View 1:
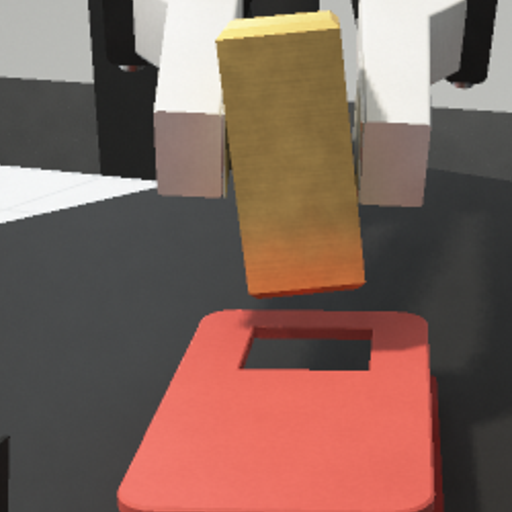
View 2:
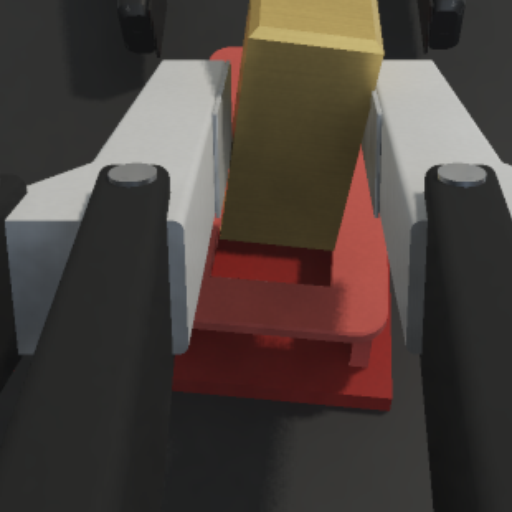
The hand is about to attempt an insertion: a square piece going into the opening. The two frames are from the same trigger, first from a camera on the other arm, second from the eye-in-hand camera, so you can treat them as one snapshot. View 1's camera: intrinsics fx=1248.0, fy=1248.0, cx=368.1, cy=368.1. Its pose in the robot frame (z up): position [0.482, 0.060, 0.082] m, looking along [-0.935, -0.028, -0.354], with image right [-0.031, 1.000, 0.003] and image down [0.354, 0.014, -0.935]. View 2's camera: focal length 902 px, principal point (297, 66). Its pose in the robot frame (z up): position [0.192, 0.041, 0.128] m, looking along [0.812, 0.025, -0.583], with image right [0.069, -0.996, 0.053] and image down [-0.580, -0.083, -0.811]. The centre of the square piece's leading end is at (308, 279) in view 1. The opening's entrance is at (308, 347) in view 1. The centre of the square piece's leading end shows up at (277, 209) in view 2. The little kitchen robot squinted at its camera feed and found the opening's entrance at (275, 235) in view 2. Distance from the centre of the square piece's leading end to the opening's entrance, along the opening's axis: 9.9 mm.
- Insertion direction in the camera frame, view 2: [-0.05, 0.81, 0.58]
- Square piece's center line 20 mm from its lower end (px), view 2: (295, 112)

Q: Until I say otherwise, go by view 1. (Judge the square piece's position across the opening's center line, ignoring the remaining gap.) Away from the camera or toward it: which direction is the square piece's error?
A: Away from the camera.

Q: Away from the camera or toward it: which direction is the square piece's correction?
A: Toward the camera.
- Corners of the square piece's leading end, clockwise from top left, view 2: (233, 171), (322, 181), (324, 249), (227, 239)
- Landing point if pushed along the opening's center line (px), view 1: (309, 339)
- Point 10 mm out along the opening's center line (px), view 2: (277, 192)

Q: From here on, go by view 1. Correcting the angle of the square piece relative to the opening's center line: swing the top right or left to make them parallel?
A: Right
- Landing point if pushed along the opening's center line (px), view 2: (274, 251)

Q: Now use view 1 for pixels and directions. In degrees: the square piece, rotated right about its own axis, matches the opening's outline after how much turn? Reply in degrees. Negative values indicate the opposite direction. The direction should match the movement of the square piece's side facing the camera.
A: -4

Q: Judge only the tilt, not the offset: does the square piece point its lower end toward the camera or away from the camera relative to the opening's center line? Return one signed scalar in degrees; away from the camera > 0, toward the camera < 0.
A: 0

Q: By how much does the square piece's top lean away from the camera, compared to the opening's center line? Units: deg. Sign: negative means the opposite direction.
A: 0
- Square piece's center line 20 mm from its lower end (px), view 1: (293, 152)
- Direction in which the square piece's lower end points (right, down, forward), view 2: [-0.15, 0.80, 0.58]

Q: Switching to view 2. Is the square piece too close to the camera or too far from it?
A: Too close
